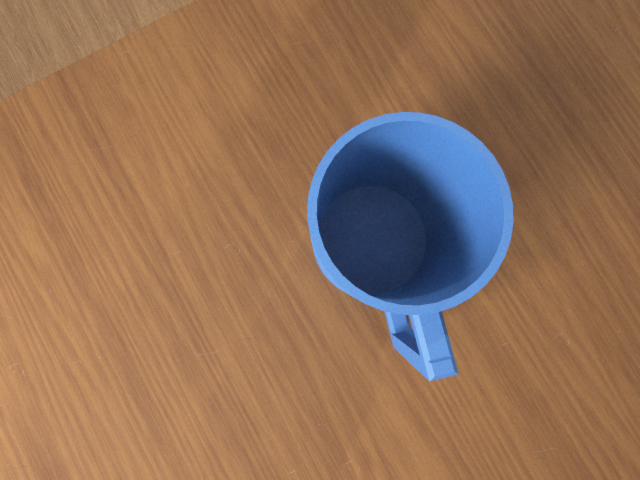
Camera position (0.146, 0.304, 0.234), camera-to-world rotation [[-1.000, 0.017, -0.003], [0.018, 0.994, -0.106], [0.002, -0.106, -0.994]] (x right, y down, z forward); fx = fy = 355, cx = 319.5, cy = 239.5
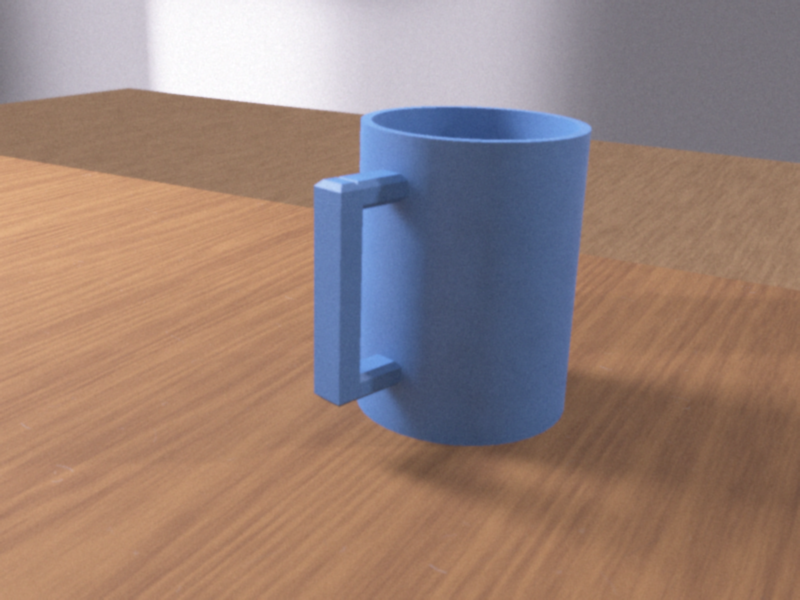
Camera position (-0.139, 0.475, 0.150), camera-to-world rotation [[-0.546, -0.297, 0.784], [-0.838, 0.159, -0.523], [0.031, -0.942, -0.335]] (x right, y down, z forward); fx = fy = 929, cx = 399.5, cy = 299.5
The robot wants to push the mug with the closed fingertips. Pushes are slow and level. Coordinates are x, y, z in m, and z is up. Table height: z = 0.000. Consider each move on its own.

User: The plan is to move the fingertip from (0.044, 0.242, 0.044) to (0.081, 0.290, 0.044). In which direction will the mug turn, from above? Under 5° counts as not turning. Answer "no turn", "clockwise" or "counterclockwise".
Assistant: clockwise

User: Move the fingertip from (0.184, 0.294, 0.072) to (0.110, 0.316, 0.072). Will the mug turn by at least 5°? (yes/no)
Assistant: yes

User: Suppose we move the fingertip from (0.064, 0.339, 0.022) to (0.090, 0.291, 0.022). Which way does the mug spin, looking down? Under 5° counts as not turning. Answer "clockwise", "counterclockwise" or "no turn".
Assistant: counterclockwise

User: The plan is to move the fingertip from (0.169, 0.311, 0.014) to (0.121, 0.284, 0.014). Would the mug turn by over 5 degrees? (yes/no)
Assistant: yes
